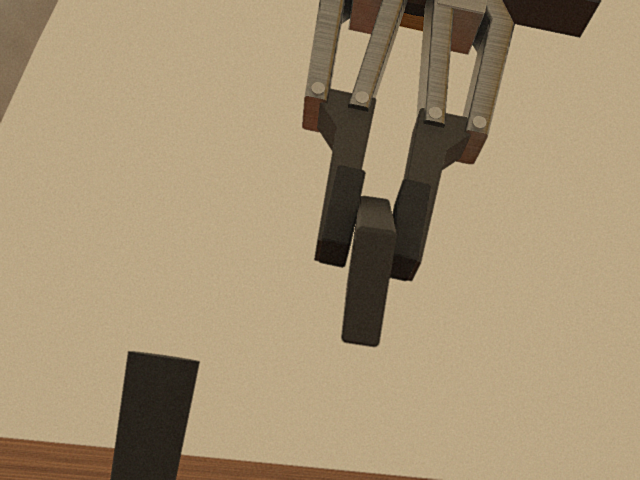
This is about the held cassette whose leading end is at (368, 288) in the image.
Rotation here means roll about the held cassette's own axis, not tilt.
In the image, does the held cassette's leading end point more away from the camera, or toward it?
toward
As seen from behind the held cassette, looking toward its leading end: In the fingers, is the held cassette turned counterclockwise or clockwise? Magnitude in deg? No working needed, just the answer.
clockwise, 3.9°
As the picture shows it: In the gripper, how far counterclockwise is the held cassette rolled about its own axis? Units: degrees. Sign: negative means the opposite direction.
3.9
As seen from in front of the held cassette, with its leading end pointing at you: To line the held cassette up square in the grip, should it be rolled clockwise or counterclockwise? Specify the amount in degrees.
clockwise, 3.9°
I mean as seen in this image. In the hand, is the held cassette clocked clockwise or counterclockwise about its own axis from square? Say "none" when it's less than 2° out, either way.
counterclockwise
